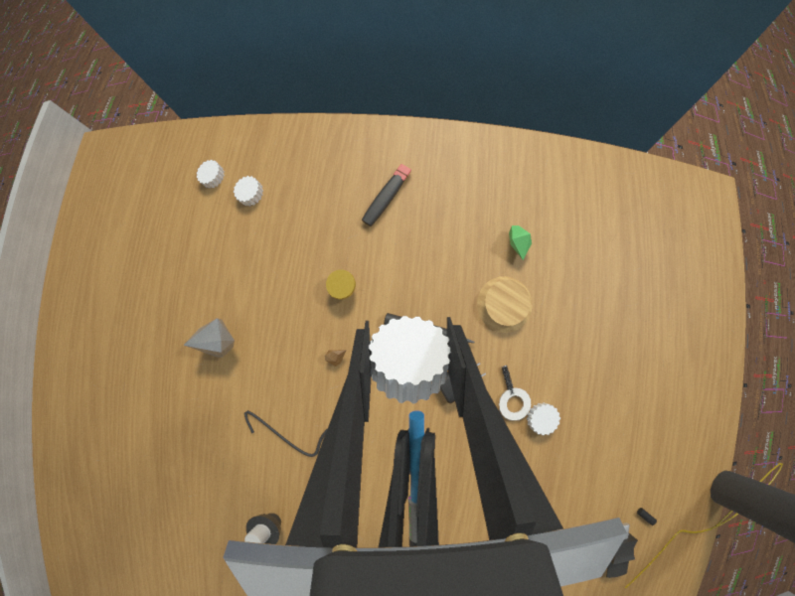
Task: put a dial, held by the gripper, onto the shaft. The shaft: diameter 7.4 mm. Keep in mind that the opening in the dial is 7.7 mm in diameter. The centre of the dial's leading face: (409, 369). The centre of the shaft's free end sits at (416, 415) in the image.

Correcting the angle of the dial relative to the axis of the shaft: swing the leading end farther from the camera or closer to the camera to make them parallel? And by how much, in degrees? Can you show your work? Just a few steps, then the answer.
Leading end at (409, 369)
10 mm back along its center line: (409, 357)
If it were straight, that would be at (408, 350)
The difference has a component of 5.2 px closer to the camera
At about 1.21 px/mm, that's 5.2 / 1.21 = 4.3 mm
Its back end leans asin(4.3 / 10) = 25° that way, so its leading end points farther from the camera
=> 25° closer
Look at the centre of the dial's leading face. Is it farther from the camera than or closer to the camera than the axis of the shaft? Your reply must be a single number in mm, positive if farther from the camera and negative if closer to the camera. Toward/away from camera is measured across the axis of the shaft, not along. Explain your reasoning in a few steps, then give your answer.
Leading end at (409, 369), shaft at (416, 415)
Gap along the axis ≈ 24.3 mm
Pushed straight on, it lands at (410, 411)
Its miss has a component of 4.3 px farther from the camera
Scale that way ≈ 1.33 px/mm
Offset = 4.3 / 1.33 = 3.2 mm
=> 3.2
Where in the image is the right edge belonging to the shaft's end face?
(424, 415)
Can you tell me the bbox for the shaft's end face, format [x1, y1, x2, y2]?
[408, 410, 424, 420]
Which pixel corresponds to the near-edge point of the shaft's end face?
(416, 420)
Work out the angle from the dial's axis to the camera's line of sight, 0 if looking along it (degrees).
31
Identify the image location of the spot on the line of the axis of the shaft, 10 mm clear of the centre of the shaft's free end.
(416, 398)
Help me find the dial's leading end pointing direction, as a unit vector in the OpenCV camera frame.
[0.00, 0.65, 0.76]
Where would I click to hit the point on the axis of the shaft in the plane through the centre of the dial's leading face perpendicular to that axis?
(416, 373)
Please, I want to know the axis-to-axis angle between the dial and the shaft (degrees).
26
